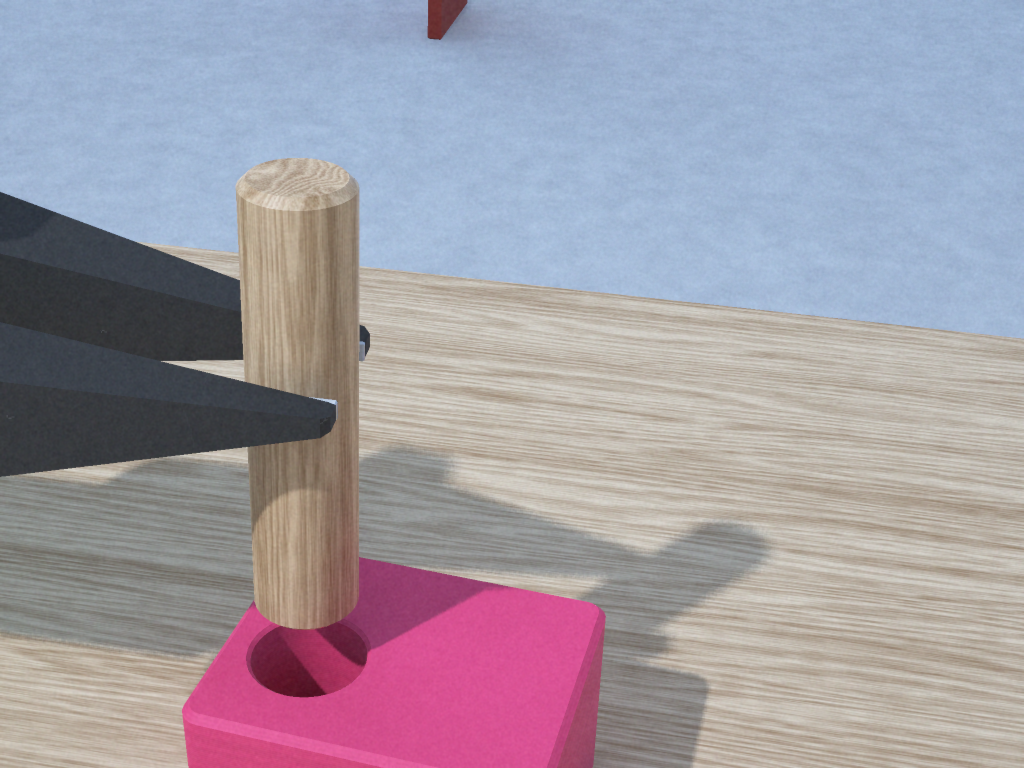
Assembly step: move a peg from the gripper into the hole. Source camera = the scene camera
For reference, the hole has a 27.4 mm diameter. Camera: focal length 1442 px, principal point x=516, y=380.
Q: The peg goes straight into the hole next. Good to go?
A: Not yet. Shift the peg 4.2 mm toward the camera. Then guide it straight in.
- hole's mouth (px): x=309, y=653
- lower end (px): x=307, y=601
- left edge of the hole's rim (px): x=250, y=658
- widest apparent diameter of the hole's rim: 117 px
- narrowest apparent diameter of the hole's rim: 78 px
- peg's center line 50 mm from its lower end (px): x=303, y=420
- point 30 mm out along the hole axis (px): x=303, y=552
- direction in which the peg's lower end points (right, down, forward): [-0.06, 0.86, 0.50]
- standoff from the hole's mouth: 12.3 mm
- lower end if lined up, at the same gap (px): x=306, y=613
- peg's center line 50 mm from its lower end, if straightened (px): x=297, y=421
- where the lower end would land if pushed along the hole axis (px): x=309, y=642
